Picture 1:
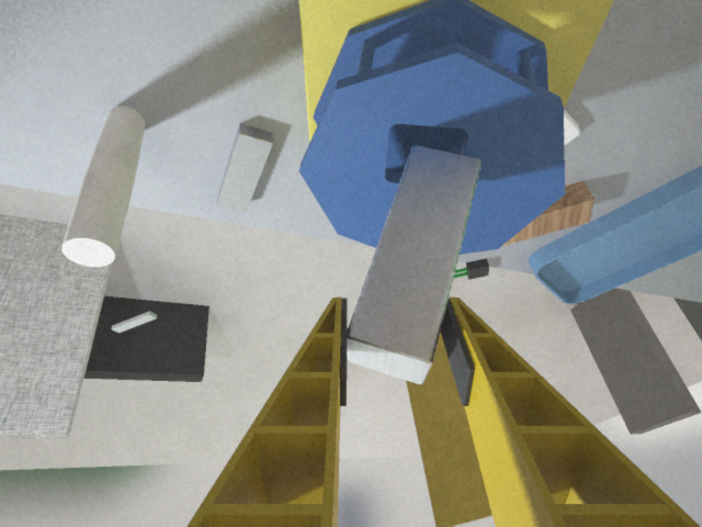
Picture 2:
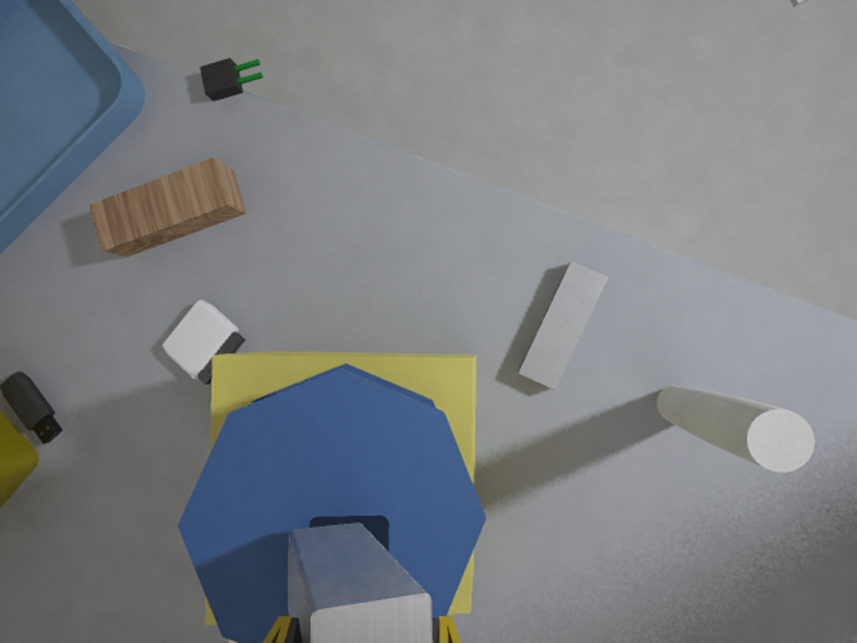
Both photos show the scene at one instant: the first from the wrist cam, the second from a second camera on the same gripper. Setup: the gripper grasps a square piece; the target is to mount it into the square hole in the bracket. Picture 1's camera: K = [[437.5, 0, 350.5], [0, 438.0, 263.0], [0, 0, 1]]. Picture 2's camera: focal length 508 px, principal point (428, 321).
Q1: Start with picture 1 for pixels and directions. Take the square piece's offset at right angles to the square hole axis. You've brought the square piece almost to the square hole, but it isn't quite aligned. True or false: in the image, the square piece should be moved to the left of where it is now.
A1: True
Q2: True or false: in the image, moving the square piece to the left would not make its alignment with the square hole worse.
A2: True
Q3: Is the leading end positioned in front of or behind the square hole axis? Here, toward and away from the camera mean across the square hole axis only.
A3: Behind
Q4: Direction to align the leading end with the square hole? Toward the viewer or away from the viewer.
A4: Toward
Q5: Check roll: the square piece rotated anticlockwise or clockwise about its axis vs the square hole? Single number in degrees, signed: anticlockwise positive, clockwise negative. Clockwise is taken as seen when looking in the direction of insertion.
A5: 1
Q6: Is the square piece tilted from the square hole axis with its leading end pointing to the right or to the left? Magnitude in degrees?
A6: 13° right
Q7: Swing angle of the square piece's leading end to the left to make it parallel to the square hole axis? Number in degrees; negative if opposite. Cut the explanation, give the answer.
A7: 13
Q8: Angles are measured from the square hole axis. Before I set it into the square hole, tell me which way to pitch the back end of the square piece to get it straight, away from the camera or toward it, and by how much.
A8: Toward the camera by 6°
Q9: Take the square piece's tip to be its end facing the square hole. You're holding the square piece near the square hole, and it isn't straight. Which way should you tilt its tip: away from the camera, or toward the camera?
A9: away
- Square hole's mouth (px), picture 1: (424, 157)
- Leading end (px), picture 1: (442, 174)
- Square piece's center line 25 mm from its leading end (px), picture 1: (426, 228)
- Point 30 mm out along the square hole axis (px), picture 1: (423, 215)
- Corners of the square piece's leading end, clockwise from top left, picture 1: (413, 144), (481, 159), (467, 201), (408, 187)
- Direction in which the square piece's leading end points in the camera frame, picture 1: [0.32, -0.84, 0.44]
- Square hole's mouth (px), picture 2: (348, 557)
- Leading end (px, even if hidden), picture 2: (326, 564)
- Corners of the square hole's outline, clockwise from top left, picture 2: (307, 516), (389, 515), (388, 596), (306, 599)
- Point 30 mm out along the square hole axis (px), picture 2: (343, 600)
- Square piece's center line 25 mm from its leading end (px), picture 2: (337, 588)
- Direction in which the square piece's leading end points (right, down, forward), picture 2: [-0.32, 0.17, 0.93]
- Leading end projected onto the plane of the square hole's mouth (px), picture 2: (328, 555)
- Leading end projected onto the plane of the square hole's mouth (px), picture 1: (441, 160)
